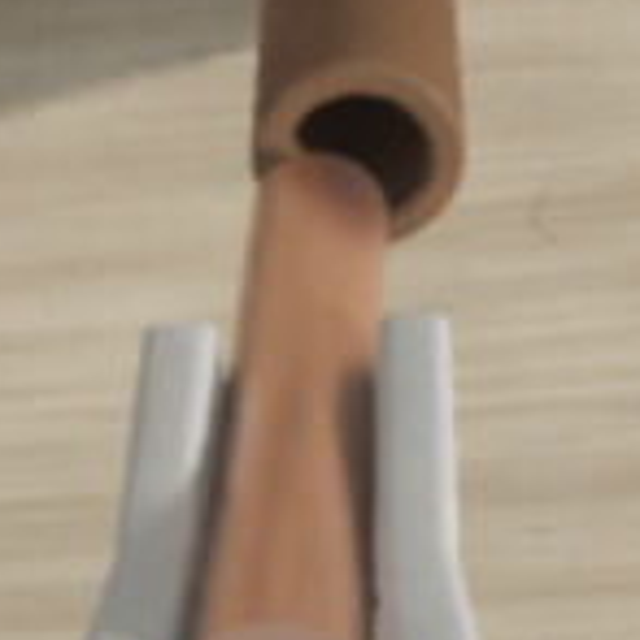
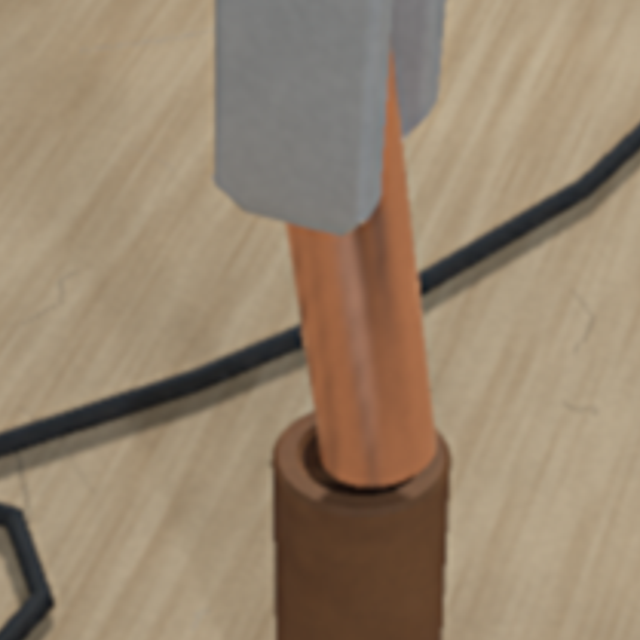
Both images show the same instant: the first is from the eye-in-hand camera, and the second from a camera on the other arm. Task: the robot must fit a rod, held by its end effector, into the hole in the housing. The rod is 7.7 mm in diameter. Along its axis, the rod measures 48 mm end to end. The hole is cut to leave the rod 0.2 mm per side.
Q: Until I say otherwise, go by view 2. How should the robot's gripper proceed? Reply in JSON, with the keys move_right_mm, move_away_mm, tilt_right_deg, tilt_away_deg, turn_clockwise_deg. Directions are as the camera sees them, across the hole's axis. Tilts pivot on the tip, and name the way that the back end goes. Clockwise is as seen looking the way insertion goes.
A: {"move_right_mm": -1.1, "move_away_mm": 2.8, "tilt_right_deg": 7, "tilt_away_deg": -2, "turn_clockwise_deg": 0}
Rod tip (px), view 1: (318, 216)
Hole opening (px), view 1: (358, 160)
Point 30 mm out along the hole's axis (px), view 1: (357, 477)
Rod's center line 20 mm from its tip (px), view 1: (304, 381)
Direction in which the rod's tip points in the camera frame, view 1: [0.01, -0.49, 0.87]
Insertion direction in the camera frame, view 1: [-0.01, -0.60, 0.80]
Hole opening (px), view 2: (361, 453)
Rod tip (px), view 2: (378, 449)
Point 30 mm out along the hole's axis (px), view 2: (367, 54)
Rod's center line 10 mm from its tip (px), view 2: (362, 323)
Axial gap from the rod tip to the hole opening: 3 mm
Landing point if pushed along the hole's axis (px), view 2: (378, 480)
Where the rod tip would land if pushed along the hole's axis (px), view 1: (319, 192)
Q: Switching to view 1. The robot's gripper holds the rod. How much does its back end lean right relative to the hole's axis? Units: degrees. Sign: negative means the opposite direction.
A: -1
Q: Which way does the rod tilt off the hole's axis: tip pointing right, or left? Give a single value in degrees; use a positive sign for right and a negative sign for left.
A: +1
